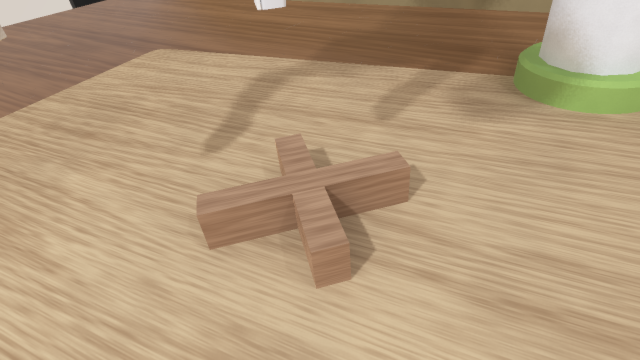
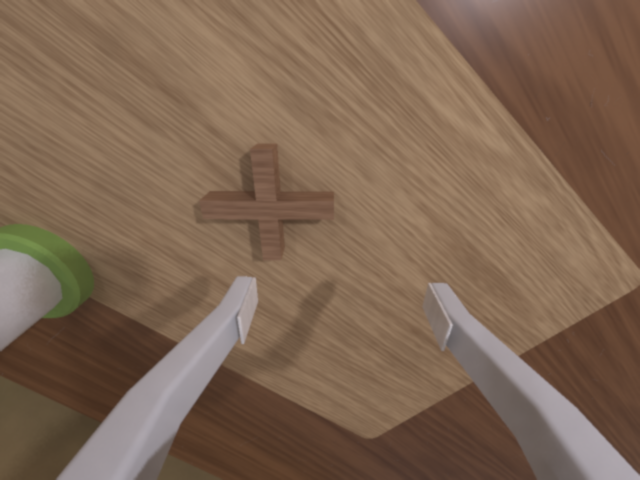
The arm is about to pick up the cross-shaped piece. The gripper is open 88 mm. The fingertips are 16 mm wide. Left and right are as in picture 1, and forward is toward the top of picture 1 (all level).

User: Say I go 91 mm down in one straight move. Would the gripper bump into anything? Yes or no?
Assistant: Yes
